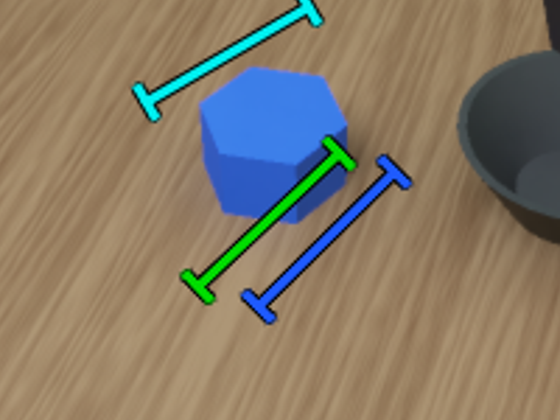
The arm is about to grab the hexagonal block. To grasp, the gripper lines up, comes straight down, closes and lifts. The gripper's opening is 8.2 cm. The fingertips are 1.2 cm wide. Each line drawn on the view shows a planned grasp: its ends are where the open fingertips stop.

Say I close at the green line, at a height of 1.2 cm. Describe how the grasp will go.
A finger hits the hexagonal block on the way in.
